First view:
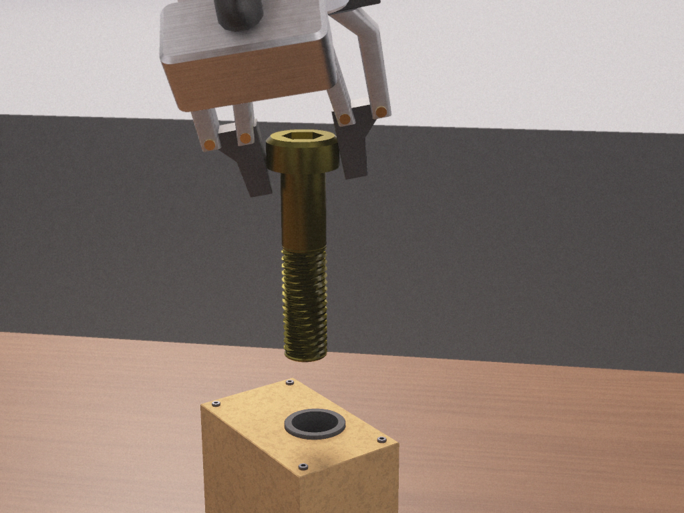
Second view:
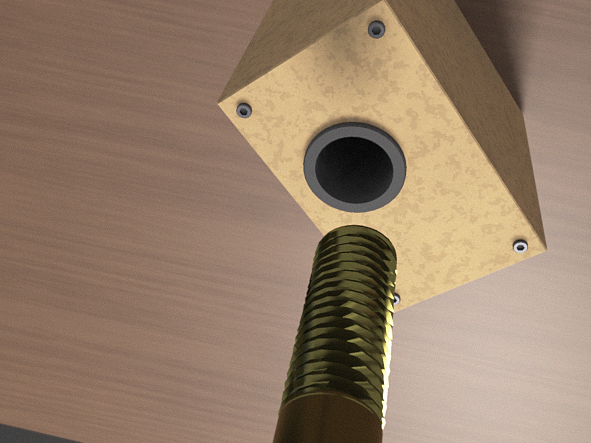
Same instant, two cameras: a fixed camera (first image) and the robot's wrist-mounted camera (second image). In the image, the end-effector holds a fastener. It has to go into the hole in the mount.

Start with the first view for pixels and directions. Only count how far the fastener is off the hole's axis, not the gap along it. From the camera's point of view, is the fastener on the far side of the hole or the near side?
The far side
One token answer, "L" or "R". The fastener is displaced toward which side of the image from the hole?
L
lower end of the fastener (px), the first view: (305, 354)
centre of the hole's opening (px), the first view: (314, 421)
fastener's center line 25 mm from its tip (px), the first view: (304, 301)
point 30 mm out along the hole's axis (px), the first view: (314, 360)
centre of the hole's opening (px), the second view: (353, 171)
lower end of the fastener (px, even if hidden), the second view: (356, 255)
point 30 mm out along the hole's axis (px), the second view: (341, 237)
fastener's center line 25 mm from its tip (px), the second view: (345, 328)
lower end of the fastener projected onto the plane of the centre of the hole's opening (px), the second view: (367, 185)
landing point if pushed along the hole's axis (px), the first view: (306, 417)
